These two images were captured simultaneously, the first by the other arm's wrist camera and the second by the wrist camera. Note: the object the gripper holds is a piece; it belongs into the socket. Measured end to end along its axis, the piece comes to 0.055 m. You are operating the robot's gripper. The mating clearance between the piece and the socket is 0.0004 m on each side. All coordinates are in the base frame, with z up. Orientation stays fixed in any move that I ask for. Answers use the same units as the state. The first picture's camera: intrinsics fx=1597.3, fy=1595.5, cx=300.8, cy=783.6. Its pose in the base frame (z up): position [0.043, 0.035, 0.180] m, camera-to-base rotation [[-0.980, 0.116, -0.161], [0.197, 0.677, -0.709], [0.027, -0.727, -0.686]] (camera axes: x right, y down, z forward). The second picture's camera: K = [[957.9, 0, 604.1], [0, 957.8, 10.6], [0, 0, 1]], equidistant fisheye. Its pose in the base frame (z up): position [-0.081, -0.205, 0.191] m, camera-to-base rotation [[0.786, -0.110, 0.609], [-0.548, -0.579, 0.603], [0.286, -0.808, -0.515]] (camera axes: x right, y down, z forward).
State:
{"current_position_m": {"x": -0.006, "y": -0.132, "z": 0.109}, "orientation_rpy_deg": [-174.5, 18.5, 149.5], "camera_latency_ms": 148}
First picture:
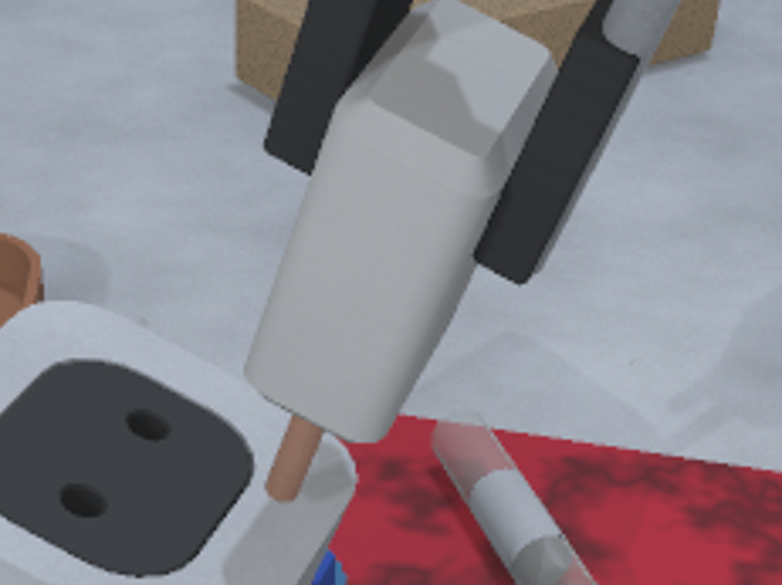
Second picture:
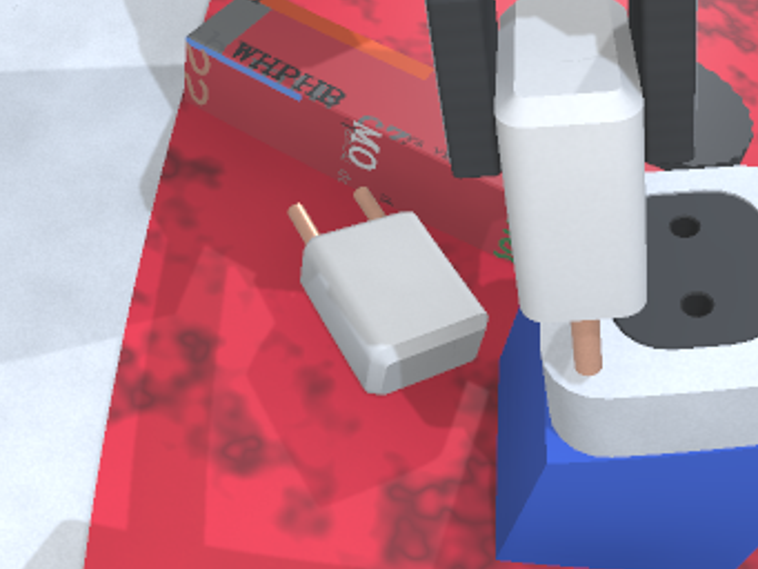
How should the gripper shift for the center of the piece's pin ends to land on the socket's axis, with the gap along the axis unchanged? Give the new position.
{"x": 0.018, "y": -0.128, "z": 0.115}
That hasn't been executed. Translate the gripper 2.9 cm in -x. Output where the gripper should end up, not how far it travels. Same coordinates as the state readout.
{"x": -0.035, "y": -0.132, "z": 0.109}
